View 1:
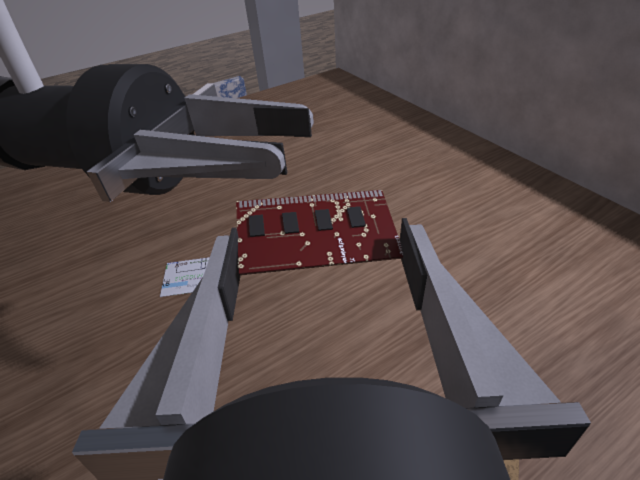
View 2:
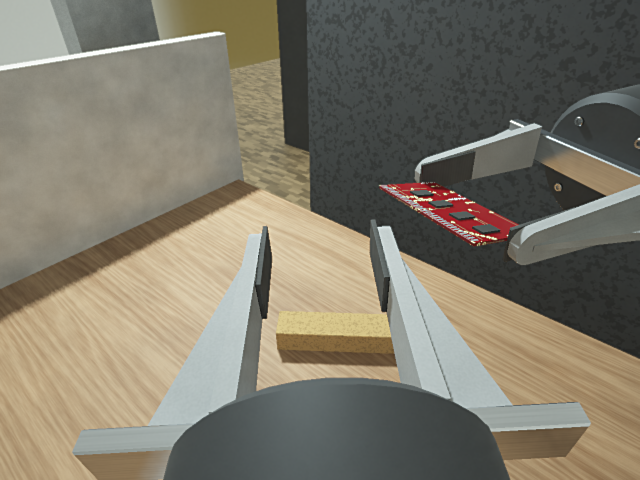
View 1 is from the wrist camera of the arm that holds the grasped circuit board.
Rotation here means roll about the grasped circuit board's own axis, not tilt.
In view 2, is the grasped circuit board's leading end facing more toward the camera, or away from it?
Toward

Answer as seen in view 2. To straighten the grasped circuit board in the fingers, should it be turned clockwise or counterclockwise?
Clockwise

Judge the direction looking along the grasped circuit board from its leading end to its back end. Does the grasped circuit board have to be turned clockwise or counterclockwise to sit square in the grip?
Clockwise

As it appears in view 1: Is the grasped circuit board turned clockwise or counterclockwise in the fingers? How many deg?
Clockwise, 5 degrees

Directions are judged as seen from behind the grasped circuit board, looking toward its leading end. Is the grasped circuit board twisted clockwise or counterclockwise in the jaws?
Clockwise

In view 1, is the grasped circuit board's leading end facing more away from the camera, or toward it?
Away
